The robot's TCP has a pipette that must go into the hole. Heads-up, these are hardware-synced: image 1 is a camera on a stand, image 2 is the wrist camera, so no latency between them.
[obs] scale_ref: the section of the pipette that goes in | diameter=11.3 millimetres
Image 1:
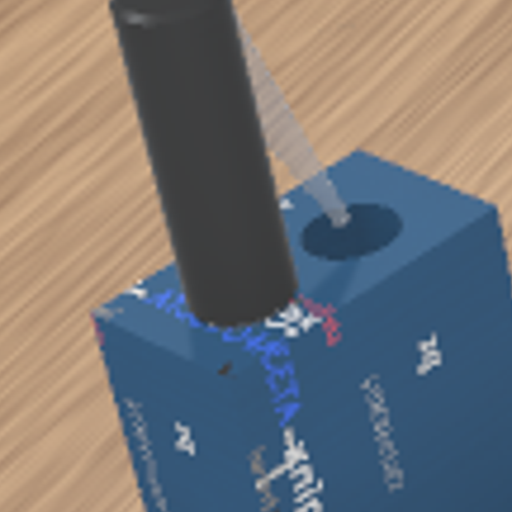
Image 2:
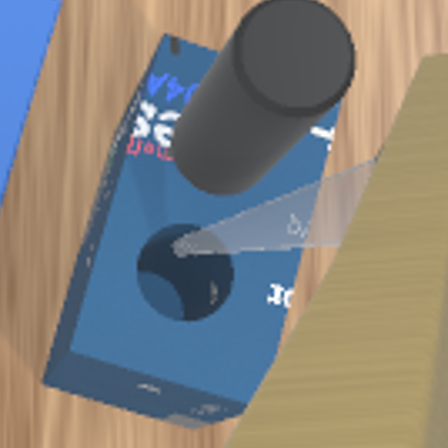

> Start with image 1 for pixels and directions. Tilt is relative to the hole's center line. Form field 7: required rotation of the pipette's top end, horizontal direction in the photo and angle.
Right, 22°
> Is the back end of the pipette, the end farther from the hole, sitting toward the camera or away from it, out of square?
Away from it
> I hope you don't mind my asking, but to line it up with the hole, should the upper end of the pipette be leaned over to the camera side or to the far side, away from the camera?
Camera side
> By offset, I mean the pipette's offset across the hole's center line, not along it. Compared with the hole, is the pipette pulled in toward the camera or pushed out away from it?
Pulled in
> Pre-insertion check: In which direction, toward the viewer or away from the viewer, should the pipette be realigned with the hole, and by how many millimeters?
Away from the viewer, 3.3 mm
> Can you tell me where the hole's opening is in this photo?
[351, 231]
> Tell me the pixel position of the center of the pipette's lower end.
[343, 221]
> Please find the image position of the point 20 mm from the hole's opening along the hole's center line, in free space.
[323, 107]
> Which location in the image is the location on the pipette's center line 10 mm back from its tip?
[302, 162]
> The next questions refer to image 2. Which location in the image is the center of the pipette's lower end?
[179, 247]
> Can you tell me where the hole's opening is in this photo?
[185, 272]
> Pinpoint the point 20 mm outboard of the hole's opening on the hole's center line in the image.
[209, 249]
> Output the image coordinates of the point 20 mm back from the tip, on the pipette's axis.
[270, 226]
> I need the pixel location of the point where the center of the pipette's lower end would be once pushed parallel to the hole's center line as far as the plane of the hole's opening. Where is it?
[174, 251]
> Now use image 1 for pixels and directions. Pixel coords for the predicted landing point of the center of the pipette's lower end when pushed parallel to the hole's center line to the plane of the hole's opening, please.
[349, 244]
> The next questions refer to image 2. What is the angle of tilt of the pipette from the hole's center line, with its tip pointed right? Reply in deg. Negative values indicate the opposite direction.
-28
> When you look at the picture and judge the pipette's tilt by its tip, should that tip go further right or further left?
The tip should go further right.
